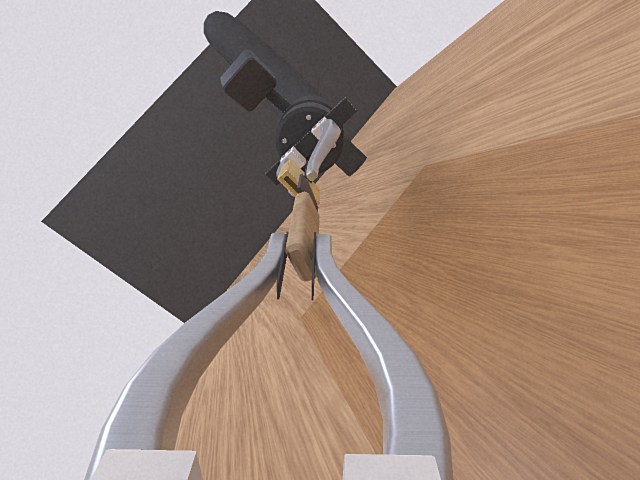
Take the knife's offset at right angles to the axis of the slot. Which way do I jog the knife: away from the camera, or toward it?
away
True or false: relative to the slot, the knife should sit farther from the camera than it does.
True
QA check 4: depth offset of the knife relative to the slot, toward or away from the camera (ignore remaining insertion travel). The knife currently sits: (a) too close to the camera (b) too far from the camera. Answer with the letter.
a
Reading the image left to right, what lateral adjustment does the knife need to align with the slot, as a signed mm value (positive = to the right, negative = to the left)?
-6.6 mm
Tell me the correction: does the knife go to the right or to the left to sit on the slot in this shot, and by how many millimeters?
To the left, 6.6 millimeters
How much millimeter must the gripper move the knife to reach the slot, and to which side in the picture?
6.6 mm to the left
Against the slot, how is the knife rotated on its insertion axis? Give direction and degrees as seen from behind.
Clockwise 19°
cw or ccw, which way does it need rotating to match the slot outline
ccw
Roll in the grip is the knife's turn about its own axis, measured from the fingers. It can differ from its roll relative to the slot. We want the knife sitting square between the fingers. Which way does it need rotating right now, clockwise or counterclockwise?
It needs rotating clockwise, by 24°.
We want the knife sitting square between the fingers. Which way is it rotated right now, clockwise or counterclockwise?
Right now it's rotated counterclockwise, by 24°.
